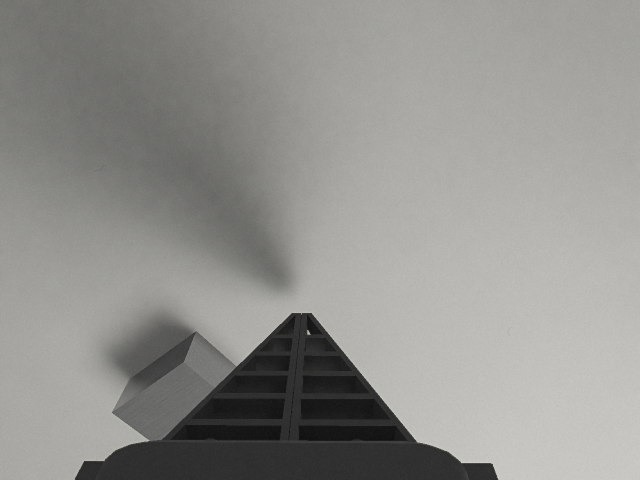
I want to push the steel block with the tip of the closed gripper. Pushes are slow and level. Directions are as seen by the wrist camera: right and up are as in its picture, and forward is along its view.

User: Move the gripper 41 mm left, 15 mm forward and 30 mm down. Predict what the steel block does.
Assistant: It slides along with almost no turn.
